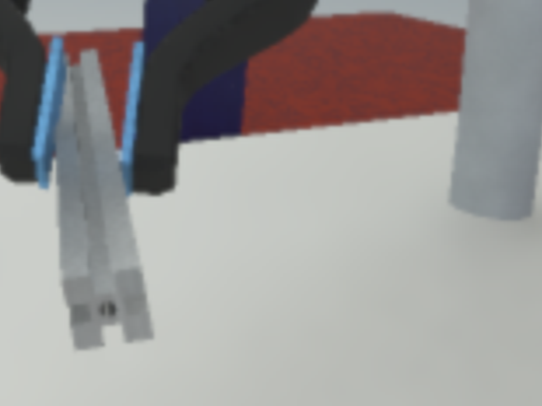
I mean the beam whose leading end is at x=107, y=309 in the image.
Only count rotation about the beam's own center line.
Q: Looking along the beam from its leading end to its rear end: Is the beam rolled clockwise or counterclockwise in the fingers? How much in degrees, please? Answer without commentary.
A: Counterclockwise, 13 degrees
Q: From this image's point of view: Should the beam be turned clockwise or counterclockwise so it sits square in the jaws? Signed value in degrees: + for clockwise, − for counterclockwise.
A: 13
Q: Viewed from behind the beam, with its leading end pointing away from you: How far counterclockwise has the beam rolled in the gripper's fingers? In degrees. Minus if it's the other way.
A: -13
